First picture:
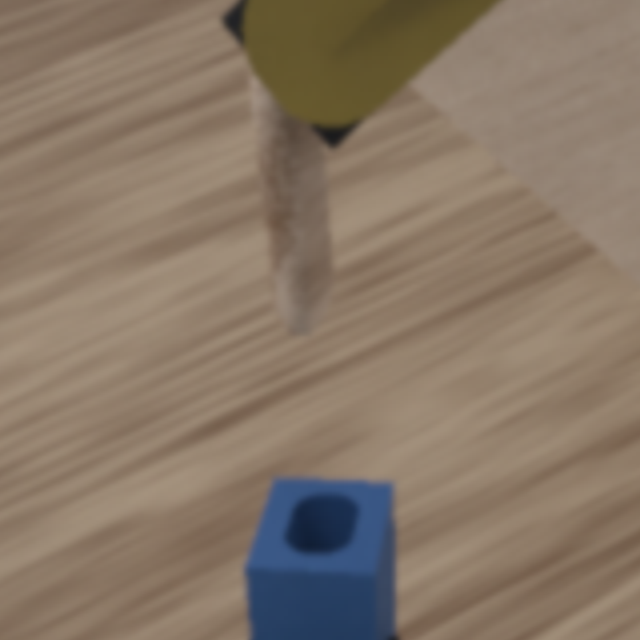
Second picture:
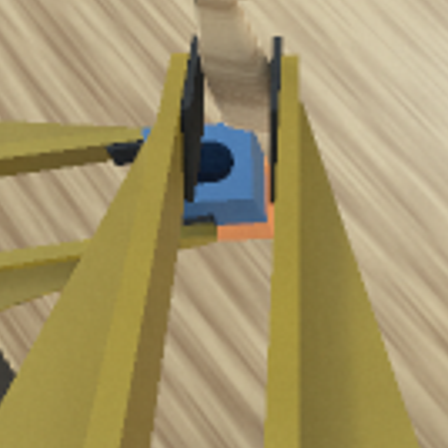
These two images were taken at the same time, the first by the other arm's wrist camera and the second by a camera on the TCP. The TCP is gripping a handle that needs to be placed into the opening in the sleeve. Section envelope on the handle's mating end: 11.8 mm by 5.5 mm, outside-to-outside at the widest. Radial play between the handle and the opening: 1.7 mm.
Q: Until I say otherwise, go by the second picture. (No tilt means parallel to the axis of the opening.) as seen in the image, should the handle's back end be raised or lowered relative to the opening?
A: it should be lowered.
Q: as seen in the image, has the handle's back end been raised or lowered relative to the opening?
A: it's been raised.
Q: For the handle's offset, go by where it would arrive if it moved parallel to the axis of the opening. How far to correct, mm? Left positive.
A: 13.5 mm
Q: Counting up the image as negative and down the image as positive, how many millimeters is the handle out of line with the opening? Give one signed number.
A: -3.8 mm
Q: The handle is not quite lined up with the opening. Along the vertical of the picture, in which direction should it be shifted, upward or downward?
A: Downward
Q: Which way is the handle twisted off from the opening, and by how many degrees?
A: Clockwise, 13°
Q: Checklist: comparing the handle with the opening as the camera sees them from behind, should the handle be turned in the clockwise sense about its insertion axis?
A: No
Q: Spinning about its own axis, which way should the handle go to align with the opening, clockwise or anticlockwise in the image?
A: It should go anticlockwise.
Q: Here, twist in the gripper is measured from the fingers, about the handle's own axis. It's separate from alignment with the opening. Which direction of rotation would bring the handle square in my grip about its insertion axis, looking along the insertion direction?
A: Counterclockwise
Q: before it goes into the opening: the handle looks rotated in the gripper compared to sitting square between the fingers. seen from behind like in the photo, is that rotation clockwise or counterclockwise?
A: clockwise
